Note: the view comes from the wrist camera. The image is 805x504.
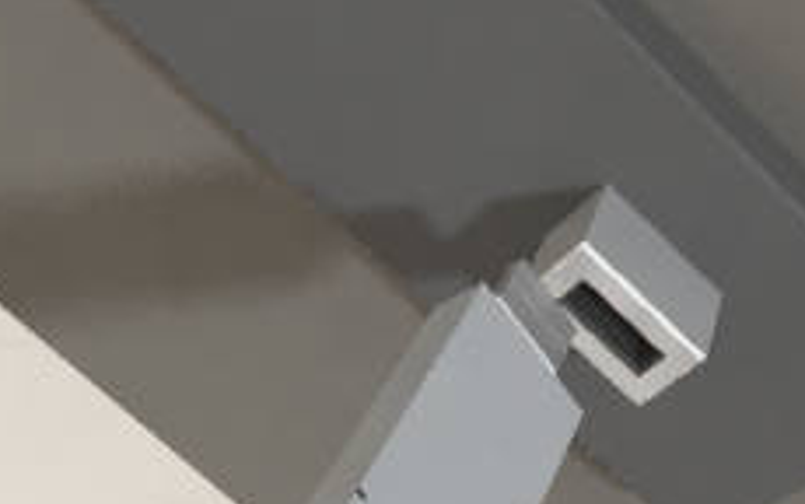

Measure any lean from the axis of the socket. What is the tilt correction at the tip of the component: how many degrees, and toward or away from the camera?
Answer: 2° away from the camera
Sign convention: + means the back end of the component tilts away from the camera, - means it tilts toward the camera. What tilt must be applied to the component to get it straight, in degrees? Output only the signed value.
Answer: -2
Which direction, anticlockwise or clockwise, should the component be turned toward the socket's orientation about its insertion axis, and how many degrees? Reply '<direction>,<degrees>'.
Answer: anticlockwise,10
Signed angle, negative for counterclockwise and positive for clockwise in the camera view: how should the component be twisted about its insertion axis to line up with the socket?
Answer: -10°
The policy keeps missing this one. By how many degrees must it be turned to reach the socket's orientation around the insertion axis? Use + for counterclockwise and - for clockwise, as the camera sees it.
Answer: 10°
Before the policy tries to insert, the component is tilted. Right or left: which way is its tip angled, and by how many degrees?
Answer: Right, 3 degrees
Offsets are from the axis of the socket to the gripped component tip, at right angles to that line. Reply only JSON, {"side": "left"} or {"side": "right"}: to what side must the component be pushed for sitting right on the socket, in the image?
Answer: {"side": "right"}
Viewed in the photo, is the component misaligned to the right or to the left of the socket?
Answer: Left
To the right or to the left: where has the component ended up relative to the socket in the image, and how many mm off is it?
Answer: To the left, 7 mm
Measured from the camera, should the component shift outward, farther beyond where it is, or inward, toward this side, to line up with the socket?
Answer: Outward
